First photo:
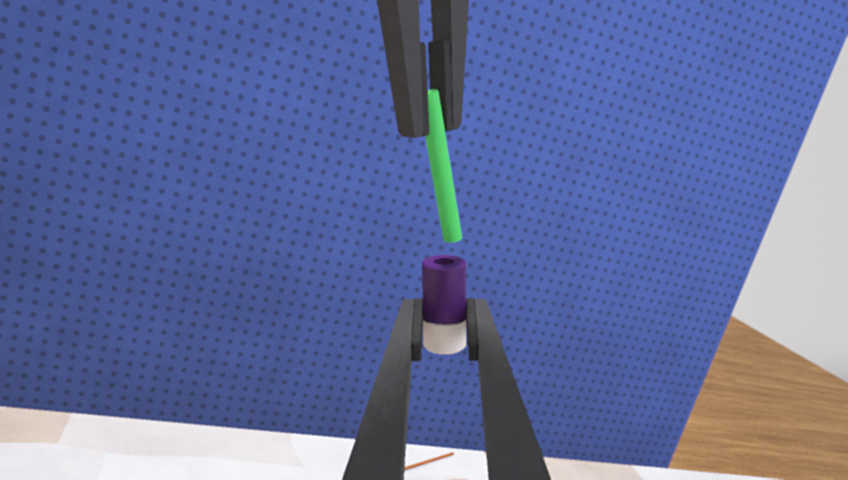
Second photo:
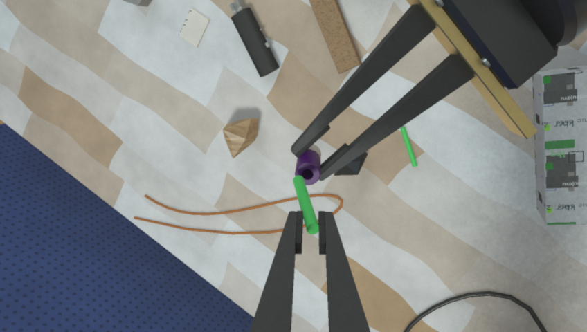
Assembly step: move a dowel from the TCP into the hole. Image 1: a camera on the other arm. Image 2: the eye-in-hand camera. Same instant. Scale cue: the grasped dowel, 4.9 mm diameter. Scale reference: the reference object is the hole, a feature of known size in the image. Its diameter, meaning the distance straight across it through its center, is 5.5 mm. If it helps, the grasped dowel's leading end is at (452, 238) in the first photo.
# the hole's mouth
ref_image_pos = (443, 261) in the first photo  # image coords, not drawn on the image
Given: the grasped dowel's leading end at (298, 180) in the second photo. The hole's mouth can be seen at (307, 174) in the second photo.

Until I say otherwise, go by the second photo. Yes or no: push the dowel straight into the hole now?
No. Swing the dowel's tail end 12° left, pivoting on its tip. Shift the dowel 3.8 mm right and 0.8 mm closer to the camera. Then guide it straight in.
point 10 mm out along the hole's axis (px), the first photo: (443, 224)
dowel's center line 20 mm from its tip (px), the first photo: (440, 166)
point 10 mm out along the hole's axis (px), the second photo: (306, 184)
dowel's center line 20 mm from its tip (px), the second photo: (305, 203)
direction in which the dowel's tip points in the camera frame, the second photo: [-0.13, -0.44, 0.89]
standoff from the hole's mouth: 5.3 mm
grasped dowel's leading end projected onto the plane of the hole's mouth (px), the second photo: (299, 175)
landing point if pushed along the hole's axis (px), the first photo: (452, 257)
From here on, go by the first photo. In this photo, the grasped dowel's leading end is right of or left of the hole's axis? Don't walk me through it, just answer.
right
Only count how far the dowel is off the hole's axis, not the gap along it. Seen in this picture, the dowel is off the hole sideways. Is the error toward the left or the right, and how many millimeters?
Toward the right, 2.3 mm
